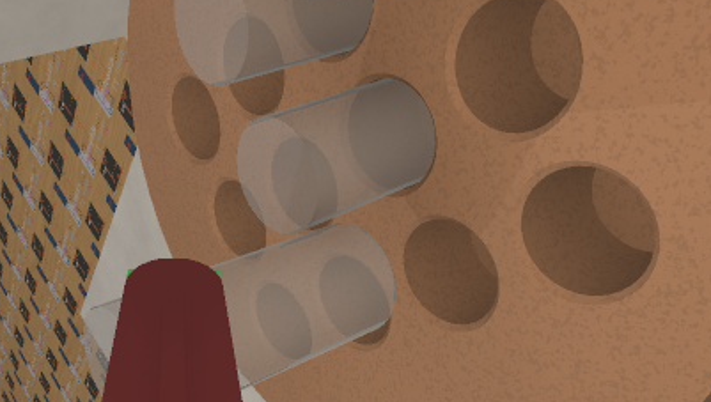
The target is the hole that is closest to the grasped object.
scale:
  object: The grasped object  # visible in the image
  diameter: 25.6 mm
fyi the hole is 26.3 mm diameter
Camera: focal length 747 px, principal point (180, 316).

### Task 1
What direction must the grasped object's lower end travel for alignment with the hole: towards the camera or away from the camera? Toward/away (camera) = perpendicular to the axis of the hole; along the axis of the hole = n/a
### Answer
towards
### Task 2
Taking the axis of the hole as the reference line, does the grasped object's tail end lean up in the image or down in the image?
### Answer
up
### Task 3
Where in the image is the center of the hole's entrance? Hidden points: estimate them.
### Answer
(443, 274)
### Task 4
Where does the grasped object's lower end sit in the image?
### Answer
(354, 276)
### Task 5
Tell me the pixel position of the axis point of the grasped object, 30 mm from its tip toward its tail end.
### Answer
(251, 317)
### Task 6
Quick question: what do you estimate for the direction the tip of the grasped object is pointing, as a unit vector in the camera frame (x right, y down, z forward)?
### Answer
[0.82, -0.31, 0.48]
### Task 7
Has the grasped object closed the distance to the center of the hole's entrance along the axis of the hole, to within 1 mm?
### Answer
no
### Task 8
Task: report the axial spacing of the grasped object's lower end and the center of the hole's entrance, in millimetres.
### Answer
21.6 mm
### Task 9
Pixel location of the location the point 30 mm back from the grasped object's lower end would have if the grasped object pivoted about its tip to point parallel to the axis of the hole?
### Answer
(253, 325)
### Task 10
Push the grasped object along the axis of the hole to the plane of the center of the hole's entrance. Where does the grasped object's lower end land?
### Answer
(417, 246)
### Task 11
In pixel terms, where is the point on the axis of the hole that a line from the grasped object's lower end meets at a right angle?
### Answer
(380, 307)
